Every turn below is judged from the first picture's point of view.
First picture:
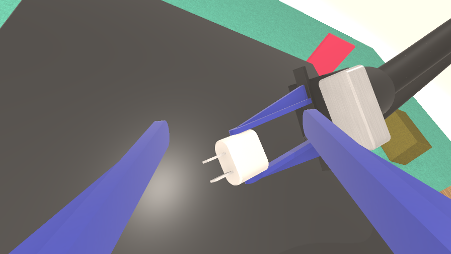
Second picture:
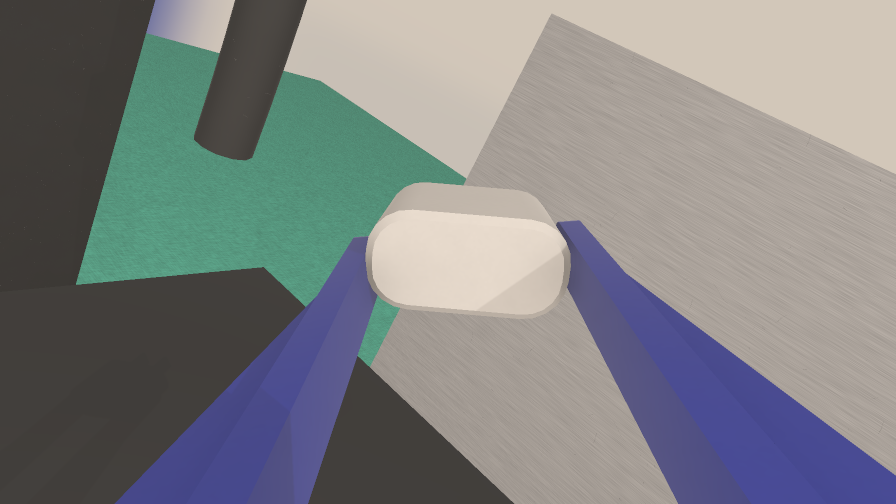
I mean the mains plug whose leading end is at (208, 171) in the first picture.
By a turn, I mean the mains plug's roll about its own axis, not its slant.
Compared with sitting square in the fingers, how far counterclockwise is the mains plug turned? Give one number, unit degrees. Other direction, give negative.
9
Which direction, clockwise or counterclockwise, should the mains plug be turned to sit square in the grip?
Clockwise
